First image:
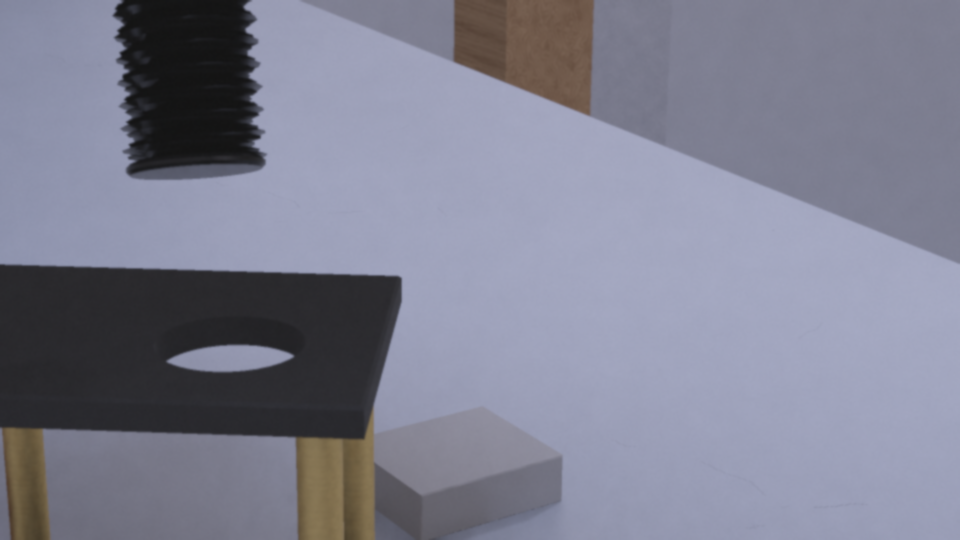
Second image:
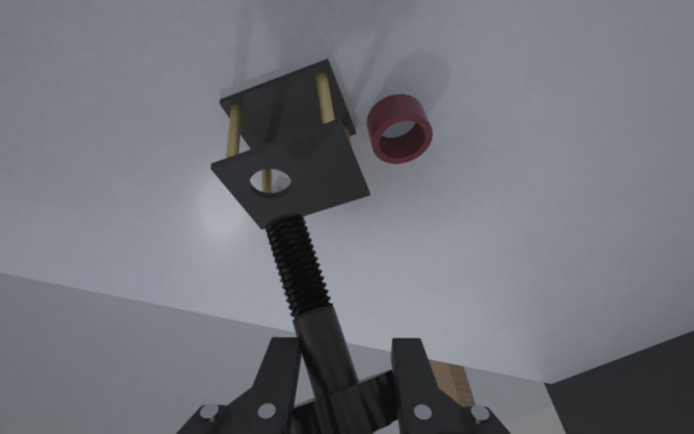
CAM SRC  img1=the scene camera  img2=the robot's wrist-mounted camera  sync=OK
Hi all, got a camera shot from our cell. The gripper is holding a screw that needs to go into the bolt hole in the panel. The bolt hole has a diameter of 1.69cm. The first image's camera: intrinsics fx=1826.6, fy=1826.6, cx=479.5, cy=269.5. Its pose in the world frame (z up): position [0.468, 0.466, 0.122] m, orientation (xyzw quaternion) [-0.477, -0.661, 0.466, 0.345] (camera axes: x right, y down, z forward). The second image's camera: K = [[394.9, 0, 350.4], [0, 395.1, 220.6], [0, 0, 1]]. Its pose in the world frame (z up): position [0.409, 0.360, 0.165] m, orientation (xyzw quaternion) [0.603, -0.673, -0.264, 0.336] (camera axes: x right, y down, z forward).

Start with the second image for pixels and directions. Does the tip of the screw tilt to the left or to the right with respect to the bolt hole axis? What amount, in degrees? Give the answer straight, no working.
14° left

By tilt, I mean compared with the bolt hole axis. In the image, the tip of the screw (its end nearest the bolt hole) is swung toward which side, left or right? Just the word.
left
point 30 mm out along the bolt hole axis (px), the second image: (271, 243)
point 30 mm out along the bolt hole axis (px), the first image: (220, 79)
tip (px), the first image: (196, 172)
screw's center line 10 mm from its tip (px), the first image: (190, 82)
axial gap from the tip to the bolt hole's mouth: 18.6 mm

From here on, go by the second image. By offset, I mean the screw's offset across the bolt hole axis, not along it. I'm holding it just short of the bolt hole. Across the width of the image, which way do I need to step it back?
To the left.

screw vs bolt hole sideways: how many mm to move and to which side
5.0 mm, left
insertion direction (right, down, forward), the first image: [-0.01, 0.94, 0.33]
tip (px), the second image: (284, 222)
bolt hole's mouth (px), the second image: (270, 184)
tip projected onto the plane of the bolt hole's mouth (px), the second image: (283, 187)
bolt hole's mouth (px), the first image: (230, 342)
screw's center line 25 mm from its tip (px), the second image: (303, 283)

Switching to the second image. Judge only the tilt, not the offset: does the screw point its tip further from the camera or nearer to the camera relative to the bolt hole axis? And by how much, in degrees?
17° nearer

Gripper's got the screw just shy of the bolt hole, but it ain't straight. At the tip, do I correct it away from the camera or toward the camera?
Away
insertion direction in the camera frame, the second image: [-0.13, -0.76, 0.64]

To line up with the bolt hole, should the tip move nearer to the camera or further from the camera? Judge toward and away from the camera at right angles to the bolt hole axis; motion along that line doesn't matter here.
nearer
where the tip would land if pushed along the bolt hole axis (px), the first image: (203, 330)
